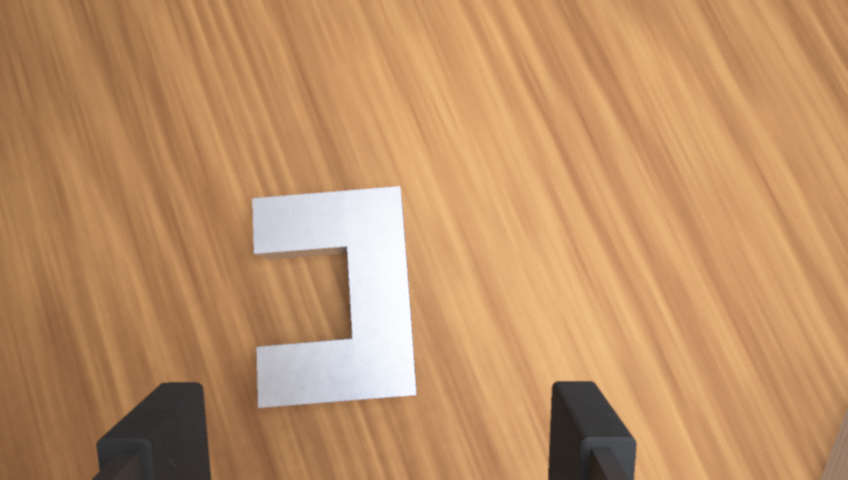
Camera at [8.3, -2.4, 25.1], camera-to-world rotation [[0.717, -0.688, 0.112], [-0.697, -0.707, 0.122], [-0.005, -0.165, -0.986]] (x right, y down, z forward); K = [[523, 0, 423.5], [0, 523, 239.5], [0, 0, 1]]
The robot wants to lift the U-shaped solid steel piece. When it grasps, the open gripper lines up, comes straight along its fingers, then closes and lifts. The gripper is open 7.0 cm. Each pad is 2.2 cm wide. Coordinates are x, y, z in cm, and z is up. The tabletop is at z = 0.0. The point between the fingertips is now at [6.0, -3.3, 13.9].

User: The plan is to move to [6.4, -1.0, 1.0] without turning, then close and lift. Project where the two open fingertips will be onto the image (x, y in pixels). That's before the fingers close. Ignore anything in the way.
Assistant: [298, 334] and [452, 333]

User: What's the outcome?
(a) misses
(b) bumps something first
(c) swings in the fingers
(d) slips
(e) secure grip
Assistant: b

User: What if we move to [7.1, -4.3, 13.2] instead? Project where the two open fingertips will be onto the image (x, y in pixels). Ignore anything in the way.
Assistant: [288, 428] and [610, 427]

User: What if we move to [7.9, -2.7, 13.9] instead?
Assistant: [256, 352] and [588, 351]
